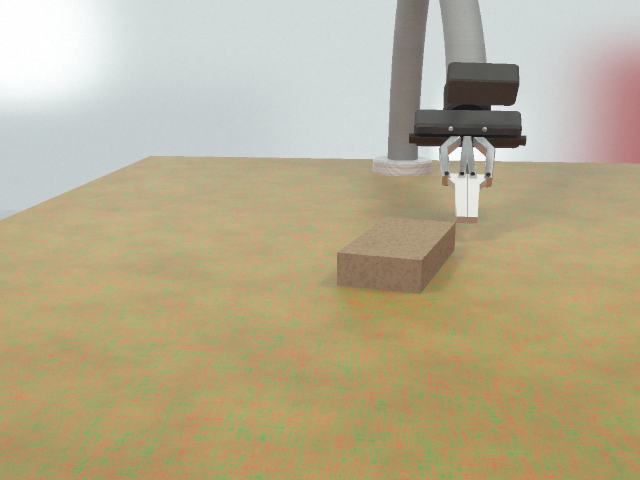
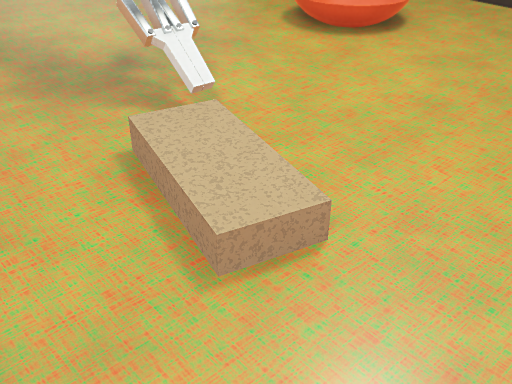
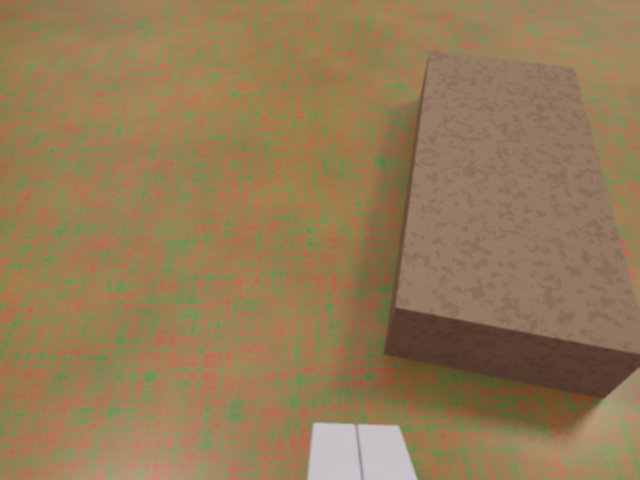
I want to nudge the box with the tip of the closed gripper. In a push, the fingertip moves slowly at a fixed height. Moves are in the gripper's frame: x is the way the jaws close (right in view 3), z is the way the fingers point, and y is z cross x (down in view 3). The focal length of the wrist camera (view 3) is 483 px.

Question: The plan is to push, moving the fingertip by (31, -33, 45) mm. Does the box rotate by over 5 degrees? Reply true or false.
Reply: false

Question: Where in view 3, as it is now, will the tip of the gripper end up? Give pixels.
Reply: (451, 258)

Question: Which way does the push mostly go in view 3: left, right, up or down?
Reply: up

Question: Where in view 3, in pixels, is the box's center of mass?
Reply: (496, 184)

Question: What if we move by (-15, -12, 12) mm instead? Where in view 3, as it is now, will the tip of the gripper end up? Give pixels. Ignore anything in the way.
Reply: (294, 366)

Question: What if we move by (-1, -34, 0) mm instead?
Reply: (358, 298)

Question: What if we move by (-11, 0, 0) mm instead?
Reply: (308, 440)
